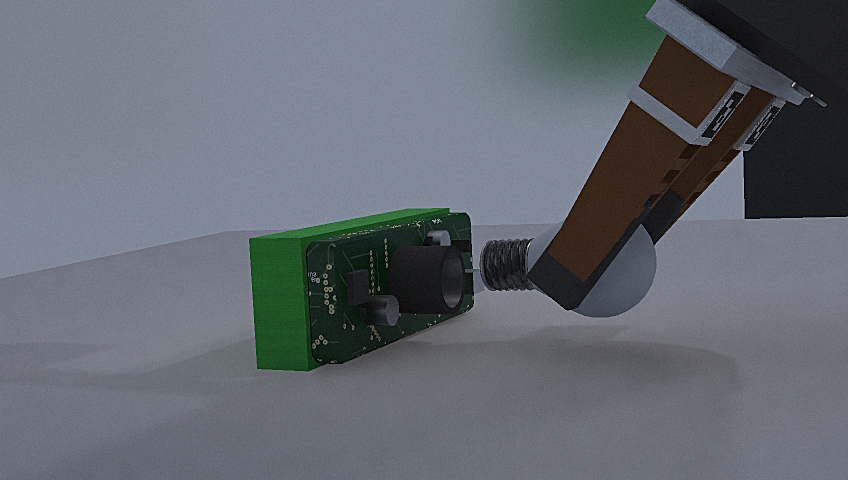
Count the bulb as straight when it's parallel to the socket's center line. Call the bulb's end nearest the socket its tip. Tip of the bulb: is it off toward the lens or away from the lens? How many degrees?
Away from the lens, 3.8°

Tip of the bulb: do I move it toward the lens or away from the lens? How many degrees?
Toward the lens, 3.8°

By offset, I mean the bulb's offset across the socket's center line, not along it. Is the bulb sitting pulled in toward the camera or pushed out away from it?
Pulled in toward the camera, 1.4 mm.

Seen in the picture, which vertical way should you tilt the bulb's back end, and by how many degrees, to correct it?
Down, 1.8°

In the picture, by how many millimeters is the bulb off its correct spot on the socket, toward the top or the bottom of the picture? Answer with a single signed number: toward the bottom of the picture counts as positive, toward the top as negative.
-3.9 mm

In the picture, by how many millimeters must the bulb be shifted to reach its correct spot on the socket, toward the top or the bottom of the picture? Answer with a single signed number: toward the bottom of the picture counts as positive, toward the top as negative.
+3.9 mm

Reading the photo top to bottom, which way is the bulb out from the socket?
Toward the top
